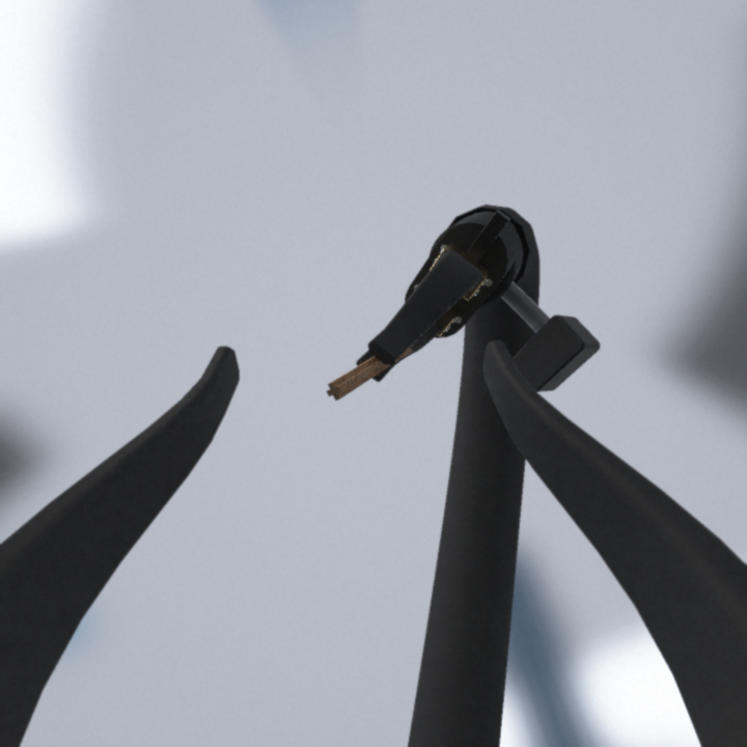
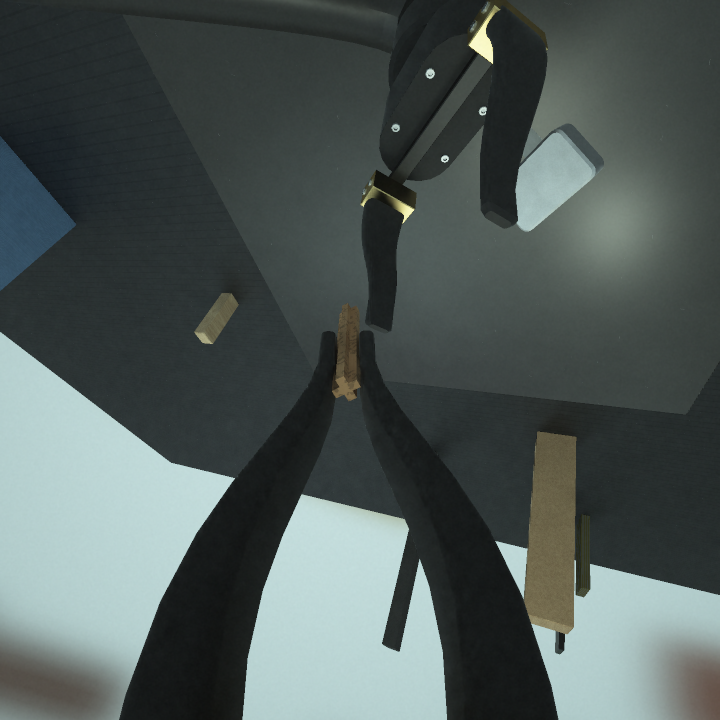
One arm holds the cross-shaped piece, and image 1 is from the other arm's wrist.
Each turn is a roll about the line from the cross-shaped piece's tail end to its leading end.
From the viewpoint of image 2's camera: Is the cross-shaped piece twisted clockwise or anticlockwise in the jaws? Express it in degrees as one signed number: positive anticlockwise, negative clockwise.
27
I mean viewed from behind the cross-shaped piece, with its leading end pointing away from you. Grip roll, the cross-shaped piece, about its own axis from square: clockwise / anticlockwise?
Anticlockwise
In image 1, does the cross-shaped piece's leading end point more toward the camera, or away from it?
Toward
